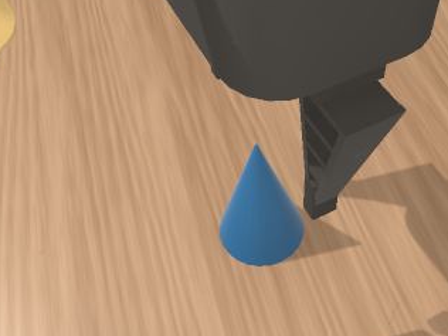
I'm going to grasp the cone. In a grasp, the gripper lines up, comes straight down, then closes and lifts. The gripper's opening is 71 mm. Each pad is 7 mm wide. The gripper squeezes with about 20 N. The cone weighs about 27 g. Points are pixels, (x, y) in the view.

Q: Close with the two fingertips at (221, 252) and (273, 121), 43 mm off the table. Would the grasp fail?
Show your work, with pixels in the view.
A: Way in: clear.
The fingers overlap it by 21 mm from their tips.
Width at the pads: 13 mm
Once gripped, the pads press on it about 20° from head-on.
Weight: about 27 g
Center of mass: (260, 209), 3 mm horizontally from the middle of where it's gripped
The pads can hold that.
Answer: No.
